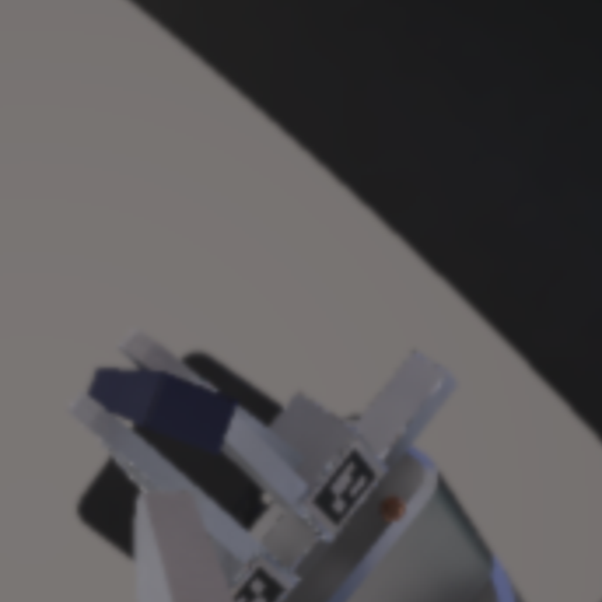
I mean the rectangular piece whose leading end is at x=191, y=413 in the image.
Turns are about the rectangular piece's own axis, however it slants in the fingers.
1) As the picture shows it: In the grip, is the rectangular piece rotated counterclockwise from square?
Yes
